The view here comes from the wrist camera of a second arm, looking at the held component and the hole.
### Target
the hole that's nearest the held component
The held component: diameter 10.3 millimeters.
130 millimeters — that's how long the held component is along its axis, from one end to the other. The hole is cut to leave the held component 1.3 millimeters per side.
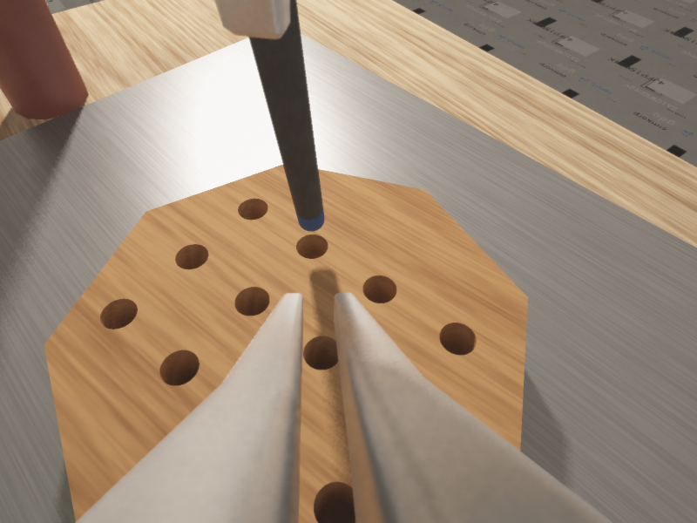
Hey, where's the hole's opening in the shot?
x=312, y=246
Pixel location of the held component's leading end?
x=311, y=220
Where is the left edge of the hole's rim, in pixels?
x=296, y=247
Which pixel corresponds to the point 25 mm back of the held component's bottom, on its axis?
x=305, y=191
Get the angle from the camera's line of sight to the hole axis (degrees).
40
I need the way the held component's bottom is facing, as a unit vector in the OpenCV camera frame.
[0.00, 0.31, 0.95]
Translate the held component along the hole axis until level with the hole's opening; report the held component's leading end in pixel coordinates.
x=313, y=239
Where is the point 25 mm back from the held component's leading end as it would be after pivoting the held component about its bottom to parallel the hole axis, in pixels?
x=307, y=170
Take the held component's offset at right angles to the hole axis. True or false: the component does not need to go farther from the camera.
True
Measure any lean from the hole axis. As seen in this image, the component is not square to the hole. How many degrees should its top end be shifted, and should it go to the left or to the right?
3 degrees, to the right
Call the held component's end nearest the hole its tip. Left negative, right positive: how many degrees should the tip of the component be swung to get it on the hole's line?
-3°
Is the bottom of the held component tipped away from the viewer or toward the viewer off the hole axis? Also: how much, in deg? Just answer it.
20 degrees away
